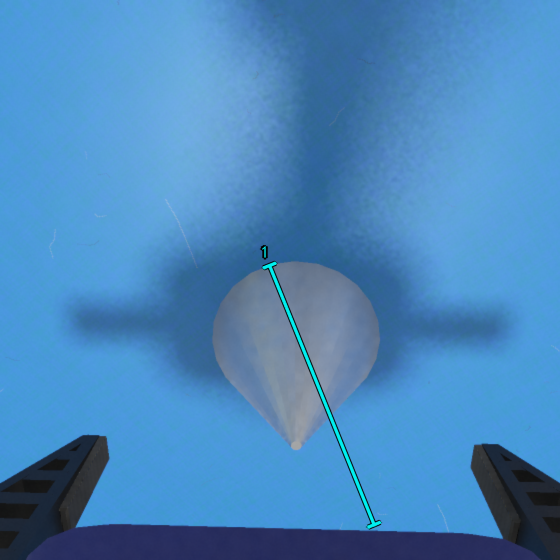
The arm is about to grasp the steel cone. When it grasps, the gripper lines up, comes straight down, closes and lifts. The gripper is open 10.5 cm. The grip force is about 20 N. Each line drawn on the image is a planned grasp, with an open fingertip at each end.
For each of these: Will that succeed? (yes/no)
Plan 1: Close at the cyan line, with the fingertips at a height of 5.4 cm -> no
